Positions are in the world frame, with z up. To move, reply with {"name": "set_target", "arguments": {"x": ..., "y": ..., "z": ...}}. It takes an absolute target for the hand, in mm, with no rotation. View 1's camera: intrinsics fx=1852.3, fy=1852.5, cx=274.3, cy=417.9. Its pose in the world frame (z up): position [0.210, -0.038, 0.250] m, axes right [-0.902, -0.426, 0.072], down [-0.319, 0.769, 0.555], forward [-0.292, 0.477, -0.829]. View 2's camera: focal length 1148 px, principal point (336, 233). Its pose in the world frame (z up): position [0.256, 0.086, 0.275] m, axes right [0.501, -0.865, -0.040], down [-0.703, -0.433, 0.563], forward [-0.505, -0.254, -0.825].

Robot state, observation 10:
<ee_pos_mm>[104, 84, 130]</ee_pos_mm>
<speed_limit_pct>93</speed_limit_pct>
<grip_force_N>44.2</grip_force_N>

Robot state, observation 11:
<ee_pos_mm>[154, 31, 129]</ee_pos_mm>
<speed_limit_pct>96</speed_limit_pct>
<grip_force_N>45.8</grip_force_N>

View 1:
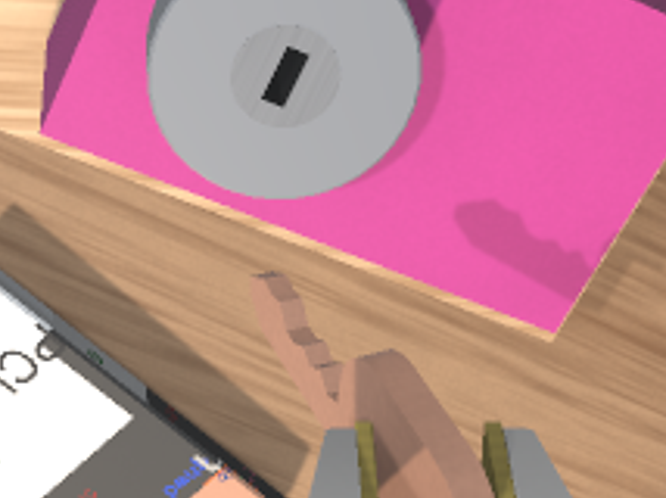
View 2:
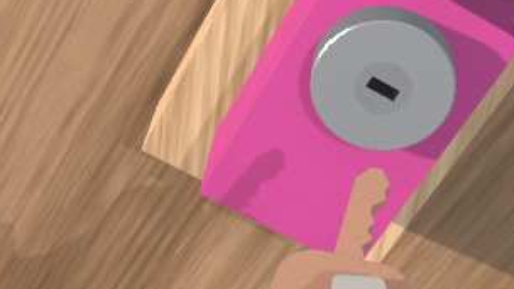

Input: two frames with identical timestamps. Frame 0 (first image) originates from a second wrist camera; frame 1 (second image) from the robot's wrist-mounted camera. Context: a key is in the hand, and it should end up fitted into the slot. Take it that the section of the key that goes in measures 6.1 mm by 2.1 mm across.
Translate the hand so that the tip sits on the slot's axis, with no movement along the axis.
{"name": "set_target", "arguments": {"x": 150, "y": 27, "z": 129}}
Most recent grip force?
45.8 N
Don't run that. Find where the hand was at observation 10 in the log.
[104, 84, 130]
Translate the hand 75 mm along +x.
{"name": "set_target", "arguments": {"x": 229, "y": 31, "z": 129}}
